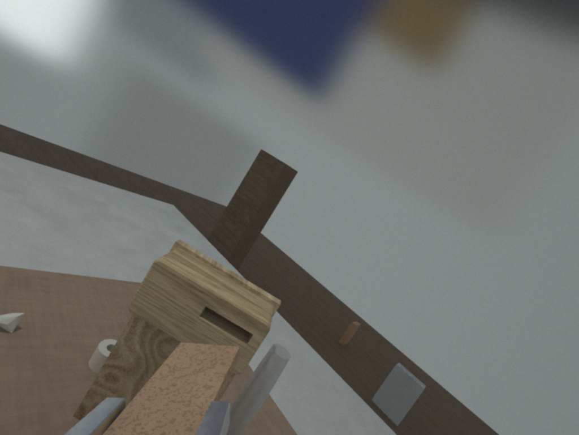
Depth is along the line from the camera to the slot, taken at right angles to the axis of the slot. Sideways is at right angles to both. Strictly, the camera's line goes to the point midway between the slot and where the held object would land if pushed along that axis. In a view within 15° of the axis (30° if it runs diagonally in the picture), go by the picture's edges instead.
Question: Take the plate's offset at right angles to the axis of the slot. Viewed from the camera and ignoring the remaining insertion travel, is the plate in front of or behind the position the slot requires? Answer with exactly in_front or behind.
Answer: behind
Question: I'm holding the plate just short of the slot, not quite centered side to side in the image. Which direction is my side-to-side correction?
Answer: Rightward.
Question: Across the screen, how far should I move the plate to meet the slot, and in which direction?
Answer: 2 mm to the right
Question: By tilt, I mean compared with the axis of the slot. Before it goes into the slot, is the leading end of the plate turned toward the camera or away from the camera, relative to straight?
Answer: toward
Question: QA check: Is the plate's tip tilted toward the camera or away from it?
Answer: The tip is tilted 2° toward the camera.
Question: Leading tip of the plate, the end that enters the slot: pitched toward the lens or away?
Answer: Toward the lens
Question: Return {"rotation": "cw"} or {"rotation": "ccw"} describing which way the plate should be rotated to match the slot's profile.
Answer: {"rotation": "cw"}
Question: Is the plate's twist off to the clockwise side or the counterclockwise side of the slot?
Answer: counterclockwise
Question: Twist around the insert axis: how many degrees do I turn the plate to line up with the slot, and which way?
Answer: 31°, clockwise
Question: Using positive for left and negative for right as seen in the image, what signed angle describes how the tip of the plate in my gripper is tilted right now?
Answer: -3°
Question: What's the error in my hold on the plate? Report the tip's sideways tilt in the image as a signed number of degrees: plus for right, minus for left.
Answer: 3°
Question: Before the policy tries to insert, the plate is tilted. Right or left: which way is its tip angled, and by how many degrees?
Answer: Right, 3 degrees
